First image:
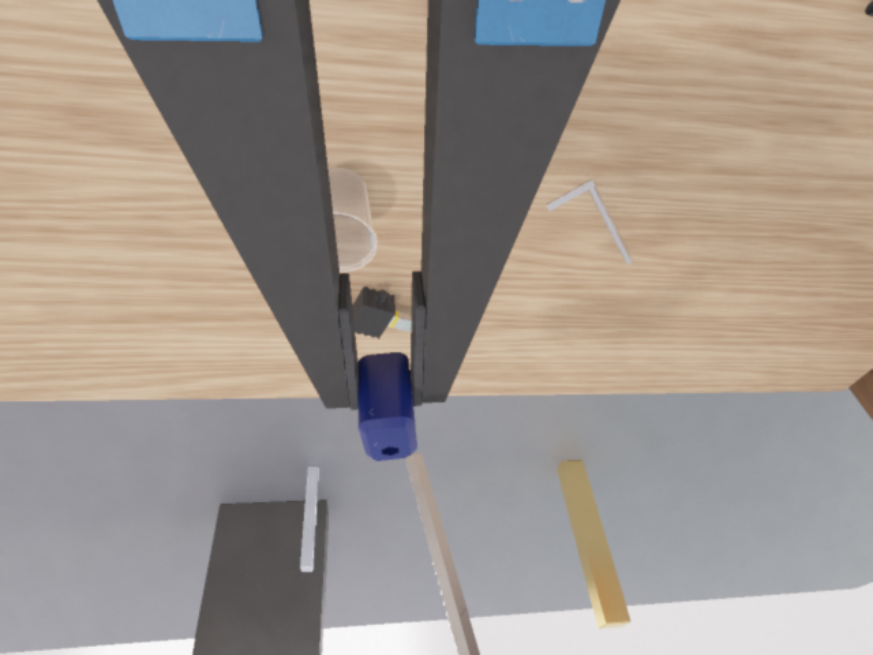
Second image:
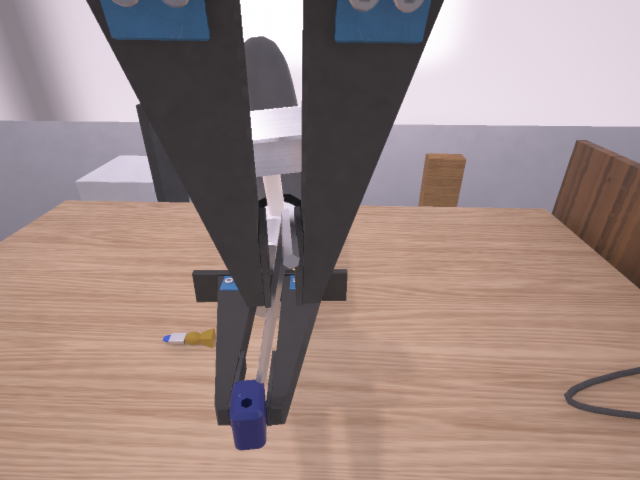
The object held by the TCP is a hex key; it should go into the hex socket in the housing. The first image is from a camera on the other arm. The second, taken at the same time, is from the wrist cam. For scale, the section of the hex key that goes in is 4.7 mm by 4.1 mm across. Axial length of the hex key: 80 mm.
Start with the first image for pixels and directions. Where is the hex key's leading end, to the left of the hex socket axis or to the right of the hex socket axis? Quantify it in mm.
Right, 5.8 mm

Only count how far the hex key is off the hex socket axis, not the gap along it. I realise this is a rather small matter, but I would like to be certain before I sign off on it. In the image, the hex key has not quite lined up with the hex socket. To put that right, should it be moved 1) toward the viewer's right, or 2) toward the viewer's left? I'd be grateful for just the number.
2

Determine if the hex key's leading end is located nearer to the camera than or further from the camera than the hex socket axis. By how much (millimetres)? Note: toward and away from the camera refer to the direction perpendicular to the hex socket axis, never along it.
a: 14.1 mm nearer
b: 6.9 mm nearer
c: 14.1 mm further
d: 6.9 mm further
b

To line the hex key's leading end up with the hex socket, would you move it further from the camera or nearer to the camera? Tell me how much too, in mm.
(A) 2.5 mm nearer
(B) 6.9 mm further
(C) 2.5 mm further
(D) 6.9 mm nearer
B

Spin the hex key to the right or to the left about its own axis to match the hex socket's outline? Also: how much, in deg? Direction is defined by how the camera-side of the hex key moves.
0°

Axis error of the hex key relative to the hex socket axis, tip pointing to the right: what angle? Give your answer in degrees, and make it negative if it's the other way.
-10

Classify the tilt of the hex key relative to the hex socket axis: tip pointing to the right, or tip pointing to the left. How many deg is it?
Left, 10°
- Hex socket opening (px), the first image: (390, 451)
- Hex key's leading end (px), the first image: (413, 457)
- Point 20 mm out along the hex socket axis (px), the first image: (394, 528)
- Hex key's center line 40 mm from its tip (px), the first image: (464, 638)
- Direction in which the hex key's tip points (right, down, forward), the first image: [-0.27, -0.73, 0.63]
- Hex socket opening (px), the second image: (246, 402)
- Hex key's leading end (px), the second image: (260, 379)
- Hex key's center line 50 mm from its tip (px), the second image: (276, 285)
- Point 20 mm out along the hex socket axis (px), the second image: (242, 369)
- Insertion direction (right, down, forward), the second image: [-0.01, 0.87, 0.49]
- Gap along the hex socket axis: 5.7 mm
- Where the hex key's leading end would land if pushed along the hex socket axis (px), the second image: (261, 388)
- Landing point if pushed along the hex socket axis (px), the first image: (412, 436)

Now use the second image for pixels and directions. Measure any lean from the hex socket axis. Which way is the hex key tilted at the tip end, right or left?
Left

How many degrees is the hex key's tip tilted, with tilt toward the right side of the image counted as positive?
-10°
